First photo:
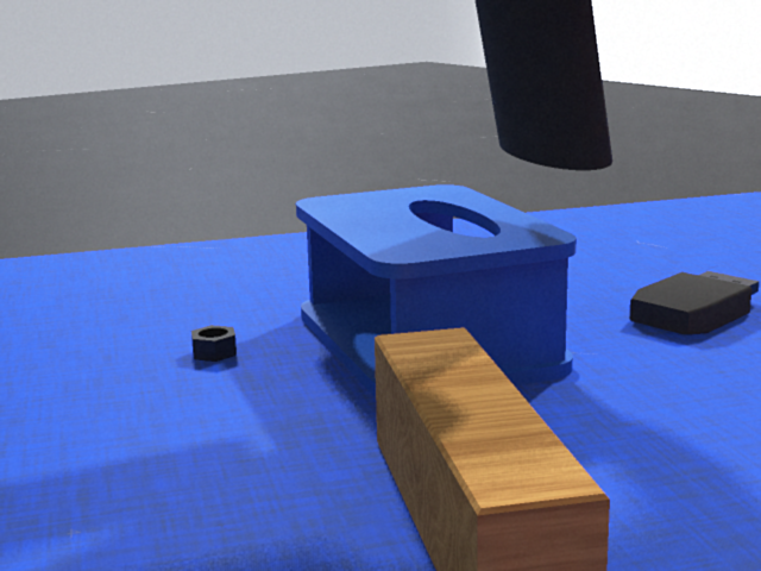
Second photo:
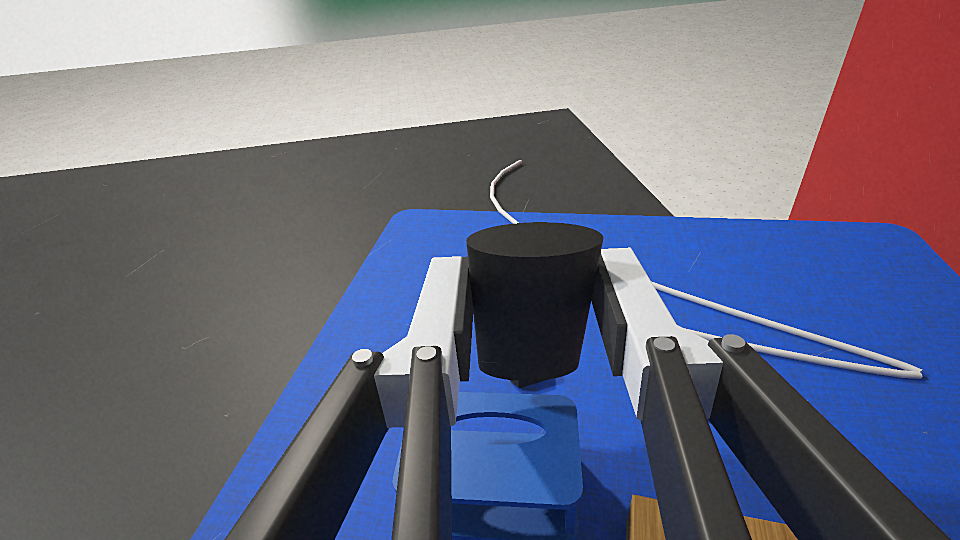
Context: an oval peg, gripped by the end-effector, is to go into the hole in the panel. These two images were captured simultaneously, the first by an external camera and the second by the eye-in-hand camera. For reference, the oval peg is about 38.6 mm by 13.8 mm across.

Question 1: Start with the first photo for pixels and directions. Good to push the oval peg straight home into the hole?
Not yet. Tilt the oval peg's back end 10° right and 7° to the far side, pivoting on its leading end. Roll it 4° clockwise, as seen from its back end. Move the oval peg 21.7 mm left and 3.1 mm to the far side. Then slide it straight in.
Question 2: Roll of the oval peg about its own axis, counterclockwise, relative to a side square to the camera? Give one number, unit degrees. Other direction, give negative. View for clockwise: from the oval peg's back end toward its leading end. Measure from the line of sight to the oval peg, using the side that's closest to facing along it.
31
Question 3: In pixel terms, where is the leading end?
(552, 151)
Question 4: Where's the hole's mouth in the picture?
(452, 217)
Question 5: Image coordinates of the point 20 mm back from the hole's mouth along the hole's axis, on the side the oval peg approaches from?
(451, 128)
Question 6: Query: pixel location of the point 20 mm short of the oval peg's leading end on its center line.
(538, 60)
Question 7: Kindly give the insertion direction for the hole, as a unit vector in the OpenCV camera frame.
[0.02, 0.96, 0.29]
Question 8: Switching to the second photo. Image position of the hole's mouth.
(494, 427)
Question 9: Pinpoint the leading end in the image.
(528, 364)
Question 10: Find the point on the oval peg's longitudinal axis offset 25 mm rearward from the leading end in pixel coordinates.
(530, 327)
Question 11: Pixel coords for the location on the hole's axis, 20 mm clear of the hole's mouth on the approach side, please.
(492, 393)
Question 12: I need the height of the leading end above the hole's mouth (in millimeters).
15.3
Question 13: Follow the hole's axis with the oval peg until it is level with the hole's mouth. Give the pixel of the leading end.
(528, 390)
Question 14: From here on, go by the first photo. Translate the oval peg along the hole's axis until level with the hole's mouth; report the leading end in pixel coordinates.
(551, 220)
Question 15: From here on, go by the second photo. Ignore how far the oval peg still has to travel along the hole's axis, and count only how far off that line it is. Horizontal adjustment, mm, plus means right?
-13.8 mm
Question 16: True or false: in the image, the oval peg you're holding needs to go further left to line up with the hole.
True
